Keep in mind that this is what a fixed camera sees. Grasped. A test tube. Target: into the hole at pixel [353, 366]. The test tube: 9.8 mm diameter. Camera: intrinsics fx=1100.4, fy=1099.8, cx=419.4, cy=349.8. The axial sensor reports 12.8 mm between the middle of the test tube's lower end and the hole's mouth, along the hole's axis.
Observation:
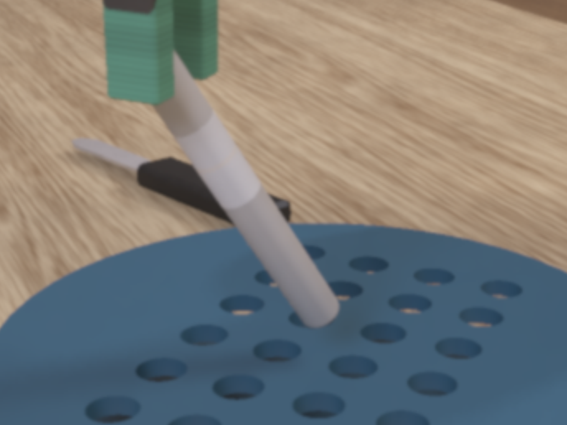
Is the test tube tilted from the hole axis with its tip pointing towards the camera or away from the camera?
Away
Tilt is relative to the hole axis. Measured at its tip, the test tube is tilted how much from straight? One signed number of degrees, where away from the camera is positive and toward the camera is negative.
+18°
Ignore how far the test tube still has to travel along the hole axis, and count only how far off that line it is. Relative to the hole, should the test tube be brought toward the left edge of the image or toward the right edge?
It should be brought toward the right edge.
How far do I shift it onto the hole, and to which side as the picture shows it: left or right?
7.8 mm to the right
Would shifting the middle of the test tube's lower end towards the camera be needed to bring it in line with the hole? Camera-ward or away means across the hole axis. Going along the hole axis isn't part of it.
Yes
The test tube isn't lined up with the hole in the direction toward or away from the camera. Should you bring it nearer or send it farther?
Nearer
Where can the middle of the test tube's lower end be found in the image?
[321, 313]
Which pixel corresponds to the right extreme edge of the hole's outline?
[377, 367]
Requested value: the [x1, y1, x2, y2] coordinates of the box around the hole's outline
[328, 355, 377, 378]
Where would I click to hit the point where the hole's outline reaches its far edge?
[353, 355]
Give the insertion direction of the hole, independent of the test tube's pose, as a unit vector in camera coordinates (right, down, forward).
[-0.05, 0.89, 0.46]
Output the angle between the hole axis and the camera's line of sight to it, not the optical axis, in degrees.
62°
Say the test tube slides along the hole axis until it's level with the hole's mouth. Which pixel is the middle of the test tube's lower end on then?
[321, 361]
